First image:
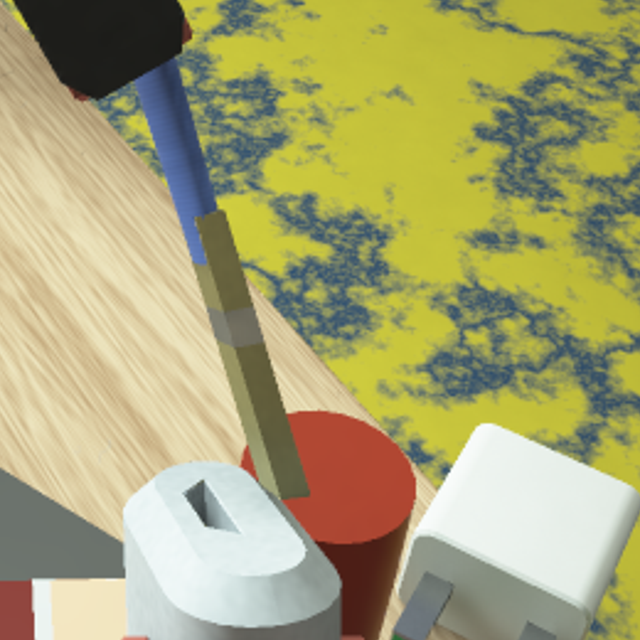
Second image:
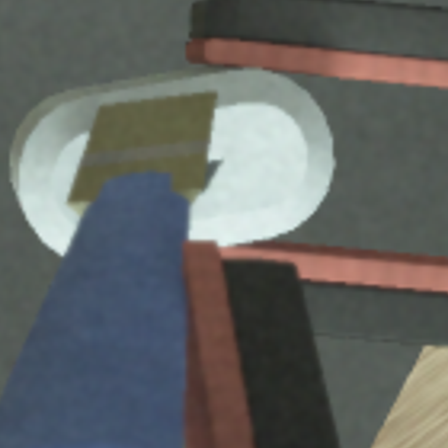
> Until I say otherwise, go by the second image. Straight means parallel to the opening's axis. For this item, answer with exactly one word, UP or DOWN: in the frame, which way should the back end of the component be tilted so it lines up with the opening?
UP
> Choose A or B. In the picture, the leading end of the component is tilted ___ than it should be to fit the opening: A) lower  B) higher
B
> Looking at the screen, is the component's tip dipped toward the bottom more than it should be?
No
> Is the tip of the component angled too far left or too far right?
Too far right
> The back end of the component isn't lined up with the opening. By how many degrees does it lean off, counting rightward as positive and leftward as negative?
-11°
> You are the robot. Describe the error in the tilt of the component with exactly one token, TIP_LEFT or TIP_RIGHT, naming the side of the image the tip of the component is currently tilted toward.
TIP_RIGHT
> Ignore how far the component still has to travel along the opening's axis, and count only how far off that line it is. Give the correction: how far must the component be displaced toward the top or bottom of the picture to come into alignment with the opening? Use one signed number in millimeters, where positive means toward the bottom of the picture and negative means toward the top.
+4.6 mm
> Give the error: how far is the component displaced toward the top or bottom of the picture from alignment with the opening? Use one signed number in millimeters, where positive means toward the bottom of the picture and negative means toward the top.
-4.6 mm
